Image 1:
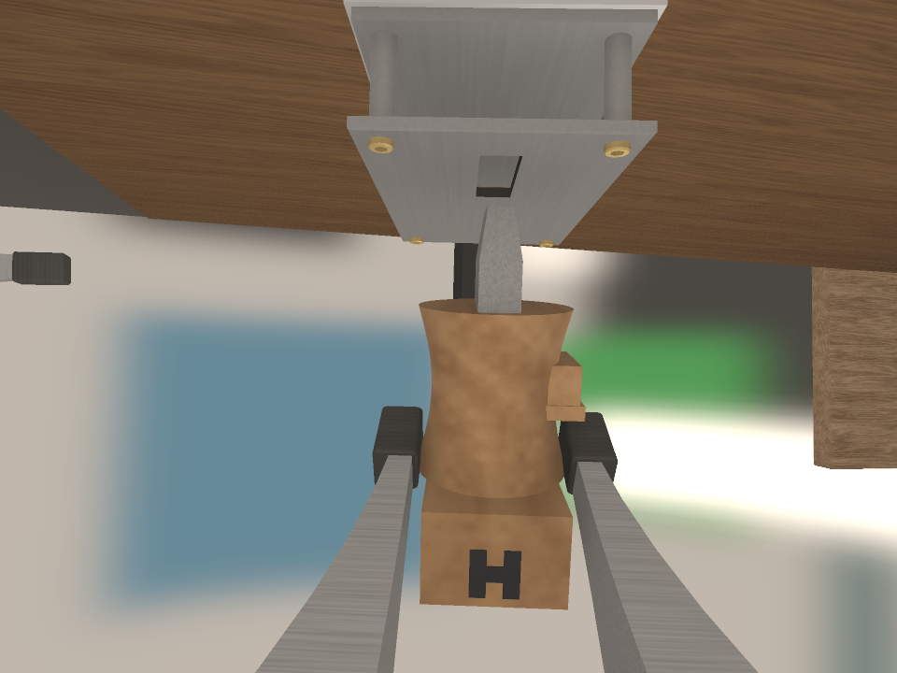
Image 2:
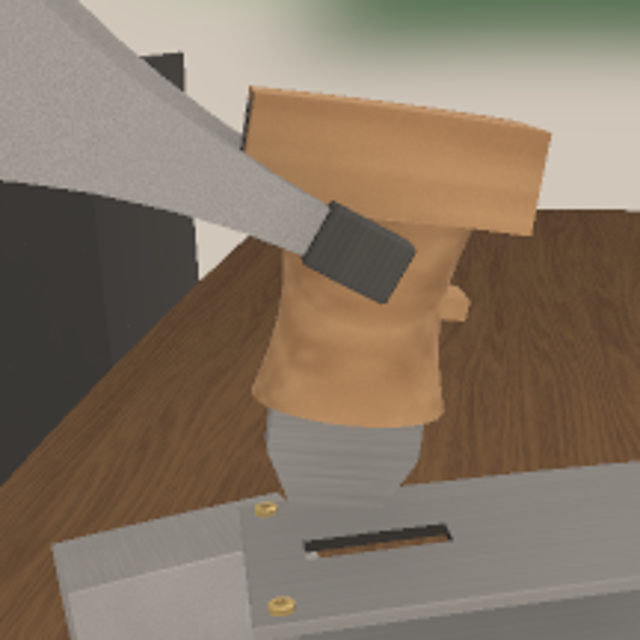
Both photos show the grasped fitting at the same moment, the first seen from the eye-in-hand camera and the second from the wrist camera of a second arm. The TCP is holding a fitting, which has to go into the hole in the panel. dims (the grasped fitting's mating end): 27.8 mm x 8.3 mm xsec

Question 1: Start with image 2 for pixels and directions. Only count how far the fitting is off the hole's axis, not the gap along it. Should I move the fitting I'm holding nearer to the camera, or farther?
I should move it farther.
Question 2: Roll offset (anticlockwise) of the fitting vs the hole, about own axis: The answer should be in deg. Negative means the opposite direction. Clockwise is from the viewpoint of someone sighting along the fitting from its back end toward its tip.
-0.1
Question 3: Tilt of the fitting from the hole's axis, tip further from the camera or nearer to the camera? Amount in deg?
1.2° nearer
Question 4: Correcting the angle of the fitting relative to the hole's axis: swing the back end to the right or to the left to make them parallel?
left
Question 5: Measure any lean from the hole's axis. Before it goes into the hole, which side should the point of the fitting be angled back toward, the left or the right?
It should be angled back toward the right.
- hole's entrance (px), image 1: (496, 178)
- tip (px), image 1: (498, 209)
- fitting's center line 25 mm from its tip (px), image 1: (494, 326)
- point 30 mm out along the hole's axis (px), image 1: (493, 310)
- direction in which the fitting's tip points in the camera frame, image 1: [0.02, -0.99, -0.14]
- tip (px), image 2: (334, 502)
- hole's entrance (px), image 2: (377, 541)
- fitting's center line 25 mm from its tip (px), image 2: (351, 375)
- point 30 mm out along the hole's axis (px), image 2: (367, 392)
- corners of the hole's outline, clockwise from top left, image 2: (302, 541), (445, 523), (453, 540), (306, 559)
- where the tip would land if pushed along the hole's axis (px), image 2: (338, 546)
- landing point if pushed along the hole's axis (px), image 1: (499, 167)
